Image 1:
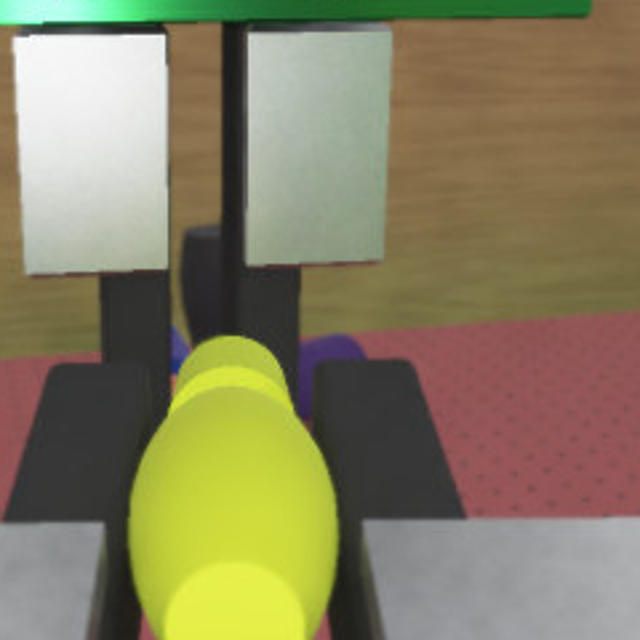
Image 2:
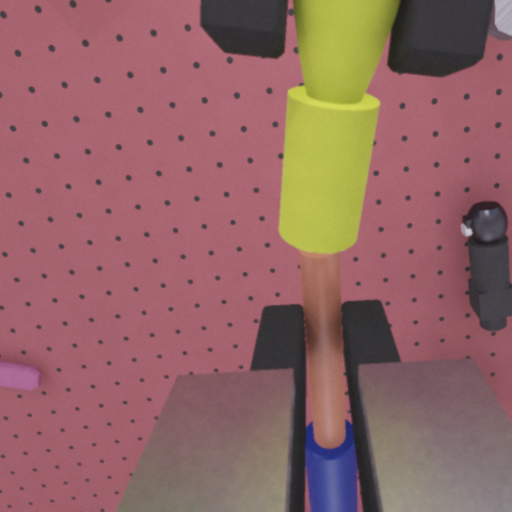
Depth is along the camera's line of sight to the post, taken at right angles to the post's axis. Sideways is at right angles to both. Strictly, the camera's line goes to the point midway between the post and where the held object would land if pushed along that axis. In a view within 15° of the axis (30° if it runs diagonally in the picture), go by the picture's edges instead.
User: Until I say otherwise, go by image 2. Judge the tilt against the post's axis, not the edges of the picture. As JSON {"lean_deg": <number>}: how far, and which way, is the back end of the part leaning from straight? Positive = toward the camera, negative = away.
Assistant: {"lean_deg": 3}
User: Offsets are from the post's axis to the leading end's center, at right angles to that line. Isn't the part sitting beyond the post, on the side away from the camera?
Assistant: No
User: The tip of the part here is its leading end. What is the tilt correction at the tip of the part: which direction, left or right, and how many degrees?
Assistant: Right, 9°
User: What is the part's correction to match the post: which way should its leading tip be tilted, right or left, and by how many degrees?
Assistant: Right, 9 degrees
